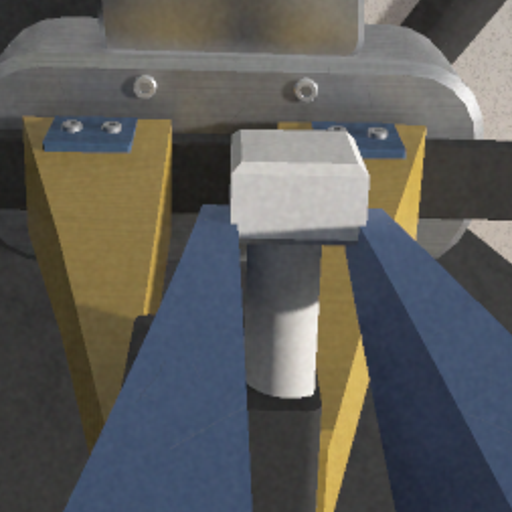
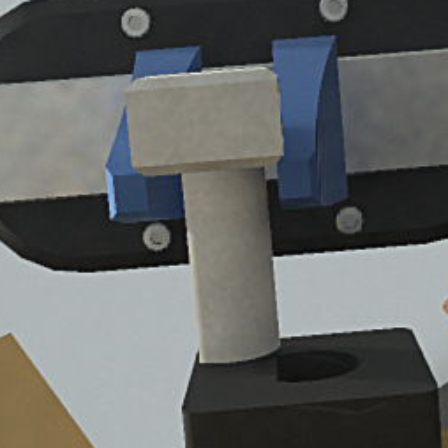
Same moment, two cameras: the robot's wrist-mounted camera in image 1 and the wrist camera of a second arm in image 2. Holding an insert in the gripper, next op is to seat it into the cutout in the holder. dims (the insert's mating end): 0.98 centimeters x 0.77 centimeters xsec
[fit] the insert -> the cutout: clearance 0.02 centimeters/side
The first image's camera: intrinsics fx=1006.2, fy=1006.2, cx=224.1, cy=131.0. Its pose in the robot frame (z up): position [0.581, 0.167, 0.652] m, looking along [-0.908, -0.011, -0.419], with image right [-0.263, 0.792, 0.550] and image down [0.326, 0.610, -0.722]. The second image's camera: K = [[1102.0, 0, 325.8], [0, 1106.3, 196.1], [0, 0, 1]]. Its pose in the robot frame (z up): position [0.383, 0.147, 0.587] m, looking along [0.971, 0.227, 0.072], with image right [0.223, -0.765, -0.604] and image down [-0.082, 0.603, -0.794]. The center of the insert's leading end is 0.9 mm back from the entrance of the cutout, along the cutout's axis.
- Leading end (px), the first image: x=286, y=374
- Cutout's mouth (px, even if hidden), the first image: x=221, y=358
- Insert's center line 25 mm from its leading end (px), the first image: x=295, y=163
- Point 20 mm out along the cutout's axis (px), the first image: x=224, y=198
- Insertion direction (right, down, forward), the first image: [-0.02, 0.96, 0.28]
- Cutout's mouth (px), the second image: x=307, y=365
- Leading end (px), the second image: x=230, y=348
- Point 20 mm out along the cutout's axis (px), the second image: x=290, y=154
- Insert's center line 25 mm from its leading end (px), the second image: x=207, y=93
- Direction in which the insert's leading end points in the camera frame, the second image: [0.08, 0.99, 0.13]
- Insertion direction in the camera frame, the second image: [0.08, 0.99, 0.13]
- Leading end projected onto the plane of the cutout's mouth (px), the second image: x=231, y=357
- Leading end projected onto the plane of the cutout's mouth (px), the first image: x=286, y=382

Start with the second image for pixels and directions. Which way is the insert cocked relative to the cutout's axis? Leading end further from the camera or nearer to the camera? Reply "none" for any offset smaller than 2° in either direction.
none

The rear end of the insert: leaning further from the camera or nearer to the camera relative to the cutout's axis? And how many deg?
0°

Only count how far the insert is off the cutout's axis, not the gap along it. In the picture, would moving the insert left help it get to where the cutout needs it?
No

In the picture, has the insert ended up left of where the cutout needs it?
Yes

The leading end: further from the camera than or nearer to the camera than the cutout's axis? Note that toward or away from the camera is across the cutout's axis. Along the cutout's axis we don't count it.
Further

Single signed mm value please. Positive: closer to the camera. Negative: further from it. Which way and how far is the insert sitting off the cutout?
-5.3

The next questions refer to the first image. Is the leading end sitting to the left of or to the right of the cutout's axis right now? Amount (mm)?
Right, 7.6 mm
